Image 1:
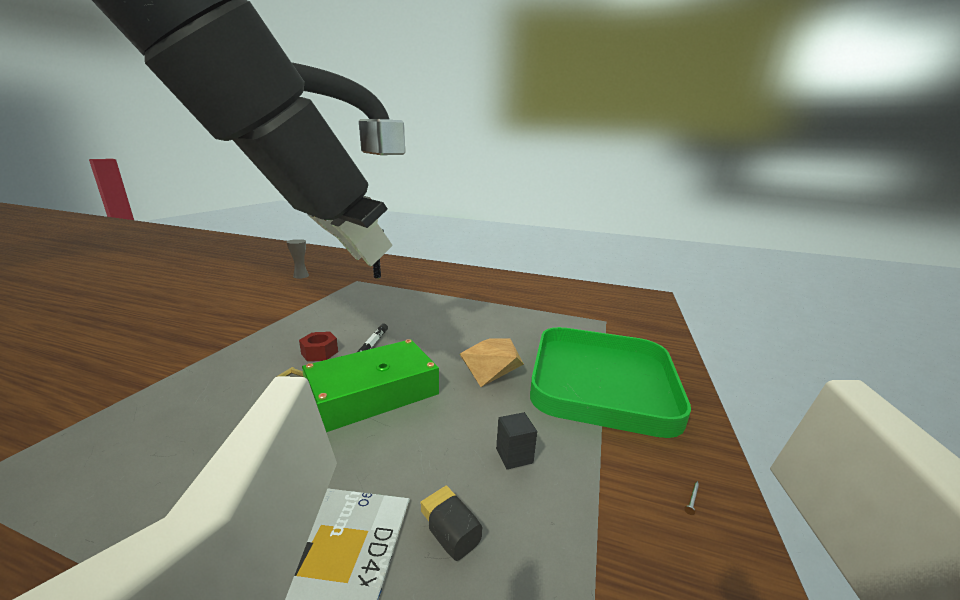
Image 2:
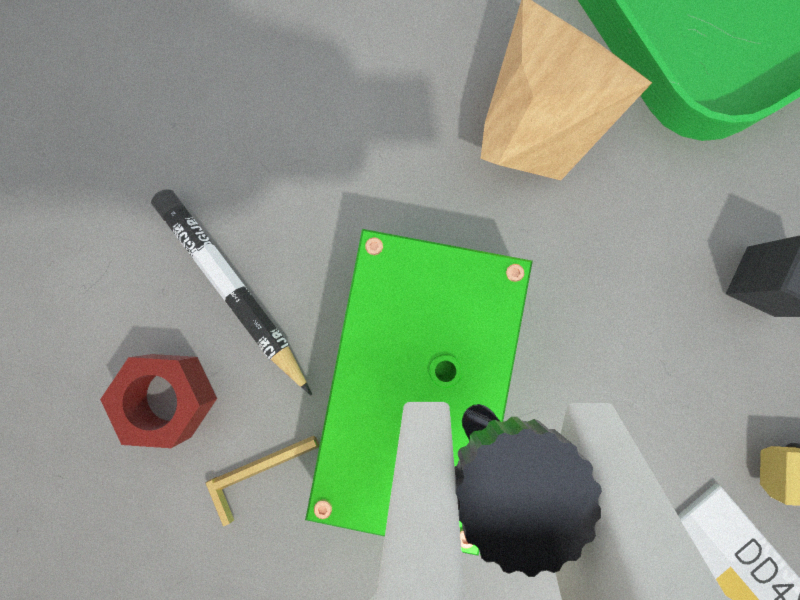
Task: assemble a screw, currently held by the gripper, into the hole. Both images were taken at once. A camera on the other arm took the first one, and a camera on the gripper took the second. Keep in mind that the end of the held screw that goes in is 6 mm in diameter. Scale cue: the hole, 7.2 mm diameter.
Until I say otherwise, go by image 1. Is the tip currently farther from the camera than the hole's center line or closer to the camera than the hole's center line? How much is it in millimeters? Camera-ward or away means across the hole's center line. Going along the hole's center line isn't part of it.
closer, 0.1 mm
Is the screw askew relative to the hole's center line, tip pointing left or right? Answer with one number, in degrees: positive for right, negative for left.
1
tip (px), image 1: (377, 277)
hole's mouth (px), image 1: (383, 365)
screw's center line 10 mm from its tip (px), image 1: (376, 264)
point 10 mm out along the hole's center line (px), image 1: (382, 355)
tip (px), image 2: (478, 420)
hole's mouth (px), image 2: (445, 371)
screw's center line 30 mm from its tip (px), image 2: (514, 478)
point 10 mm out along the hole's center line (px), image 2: (447, 374)
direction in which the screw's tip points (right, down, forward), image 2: [0.02, 0.03, 1.00]
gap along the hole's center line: 80.4 mm
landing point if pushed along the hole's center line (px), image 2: (446, 371)
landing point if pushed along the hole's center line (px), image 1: (383, 365)
